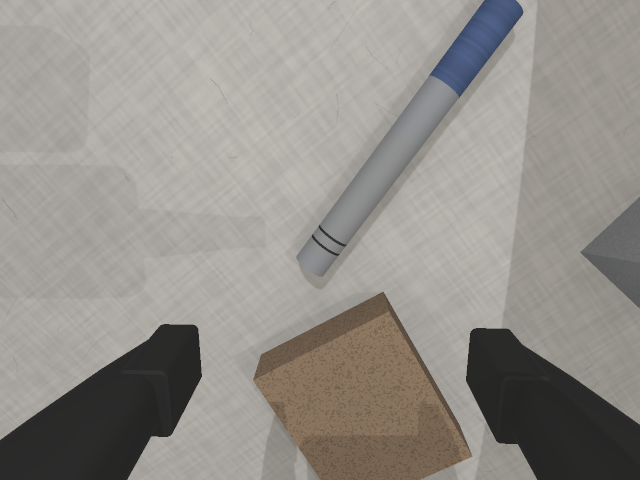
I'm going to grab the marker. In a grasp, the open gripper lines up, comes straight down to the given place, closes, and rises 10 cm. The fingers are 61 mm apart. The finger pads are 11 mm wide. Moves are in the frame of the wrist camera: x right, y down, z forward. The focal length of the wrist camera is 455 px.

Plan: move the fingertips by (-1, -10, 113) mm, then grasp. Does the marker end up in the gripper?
No.
